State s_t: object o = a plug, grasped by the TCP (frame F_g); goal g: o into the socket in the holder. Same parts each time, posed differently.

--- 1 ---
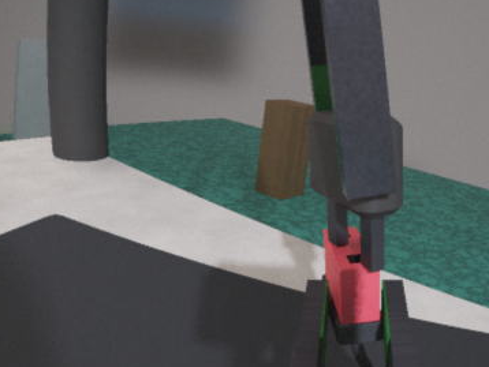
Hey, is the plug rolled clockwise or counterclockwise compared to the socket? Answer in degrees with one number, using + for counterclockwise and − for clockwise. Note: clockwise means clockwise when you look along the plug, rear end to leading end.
16
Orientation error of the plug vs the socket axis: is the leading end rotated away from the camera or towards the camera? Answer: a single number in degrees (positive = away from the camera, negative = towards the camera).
0
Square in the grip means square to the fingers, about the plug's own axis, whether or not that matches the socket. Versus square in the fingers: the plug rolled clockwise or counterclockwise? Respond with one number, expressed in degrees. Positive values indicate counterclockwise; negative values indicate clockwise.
16
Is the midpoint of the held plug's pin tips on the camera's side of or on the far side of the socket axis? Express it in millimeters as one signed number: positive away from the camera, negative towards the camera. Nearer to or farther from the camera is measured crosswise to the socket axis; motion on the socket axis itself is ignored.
-8.7

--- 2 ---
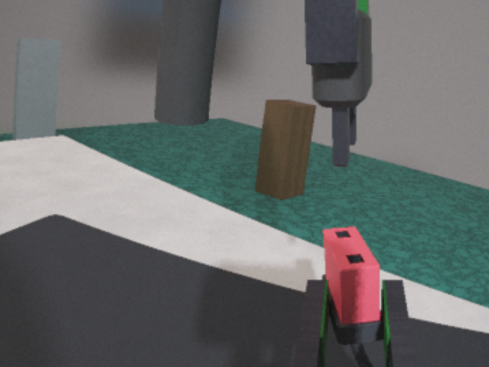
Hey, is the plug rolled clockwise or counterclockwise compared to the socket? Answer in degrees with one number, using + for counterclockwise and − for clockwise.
-16
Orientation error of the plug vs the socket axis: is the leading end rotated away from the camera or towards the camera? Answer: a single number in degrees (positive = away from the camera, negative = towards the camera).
6
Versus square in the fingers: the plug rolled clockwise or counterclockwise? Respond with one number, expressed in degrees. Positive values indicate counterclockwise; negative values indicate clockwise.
0
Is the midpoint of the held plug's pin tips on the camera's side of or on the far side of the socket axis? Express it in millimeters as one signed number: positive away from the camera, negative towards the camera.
0.0

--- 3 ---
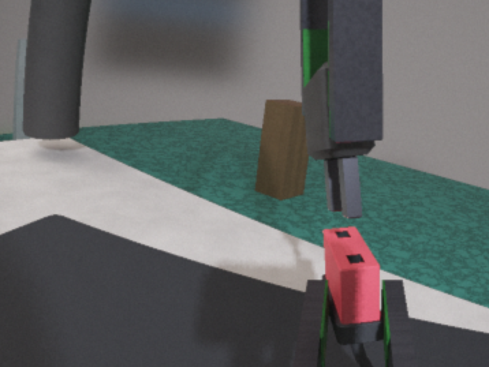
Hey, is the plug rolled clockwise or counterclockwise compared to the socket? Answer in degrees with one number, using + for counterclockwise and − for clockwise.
4
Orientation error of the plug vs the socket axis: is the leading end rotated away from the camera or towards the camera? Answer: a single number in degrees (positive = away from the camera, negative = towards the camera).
-11
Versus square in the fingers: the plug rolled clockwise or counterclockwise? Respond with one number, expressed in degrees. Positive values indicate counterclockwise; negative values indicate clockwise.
0
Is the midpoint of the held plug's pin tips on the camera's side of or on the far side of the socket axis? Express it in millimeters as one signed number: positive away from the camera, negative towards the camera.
-6.2

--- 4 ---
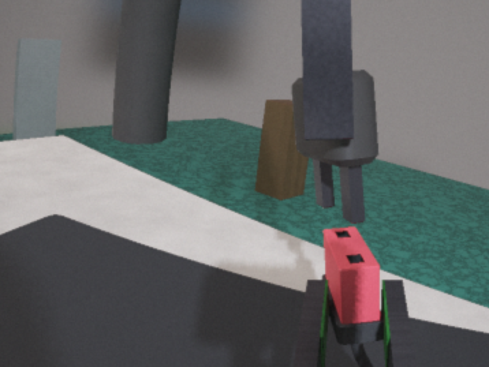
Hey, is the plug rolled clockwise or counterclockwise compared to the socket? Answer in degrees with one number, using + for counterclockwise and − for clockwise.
14
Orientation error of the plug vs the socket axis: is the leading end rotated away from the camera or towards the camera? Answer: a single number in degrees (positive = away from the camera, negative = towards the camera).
-2
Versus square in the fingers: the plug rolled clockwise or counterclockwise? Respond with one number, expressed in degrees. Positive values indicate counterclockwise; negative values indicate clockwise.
24
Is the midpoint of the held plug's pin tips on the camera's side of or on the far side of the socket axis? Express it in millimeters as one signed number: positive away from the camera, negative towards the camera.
-1.6

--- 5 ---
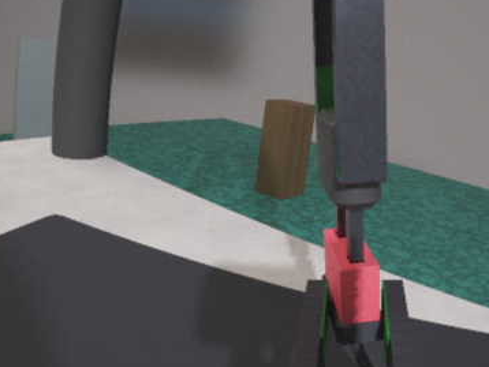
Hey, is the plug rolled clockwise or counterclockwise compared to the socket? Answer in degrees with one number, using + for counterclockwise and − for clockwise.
0
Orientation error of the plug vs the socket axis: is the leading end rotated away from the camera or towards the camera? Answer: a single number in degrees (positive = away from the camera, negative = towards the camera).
0
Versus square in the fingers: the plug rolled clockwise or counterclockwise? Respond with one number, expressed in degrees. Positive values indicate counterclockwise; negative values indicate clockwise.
0
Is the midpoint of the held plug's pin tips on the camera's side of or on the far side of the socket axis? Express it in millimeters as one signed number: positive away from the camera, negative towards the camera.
0.0

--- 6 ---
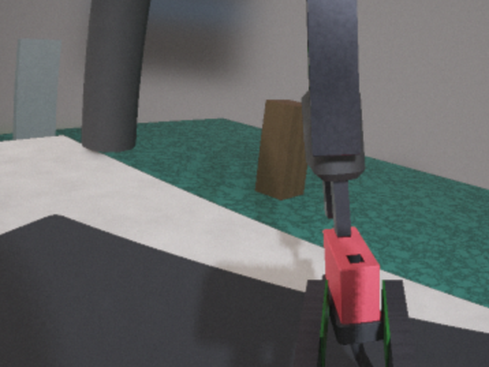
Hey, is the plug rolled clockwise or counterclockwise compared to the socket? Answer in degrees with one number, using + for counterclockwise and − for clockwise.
0
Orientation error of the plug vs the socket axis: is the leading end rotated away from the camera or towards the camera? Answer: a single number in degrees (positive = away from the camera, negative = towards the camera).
-3
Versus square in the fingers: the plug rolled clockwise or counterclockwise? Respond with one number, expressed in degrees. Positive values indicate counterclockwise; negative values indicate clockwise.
5
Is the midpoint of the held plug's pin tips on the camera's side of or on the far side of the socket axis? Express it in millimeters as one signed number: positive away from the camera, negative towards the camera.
-0.5
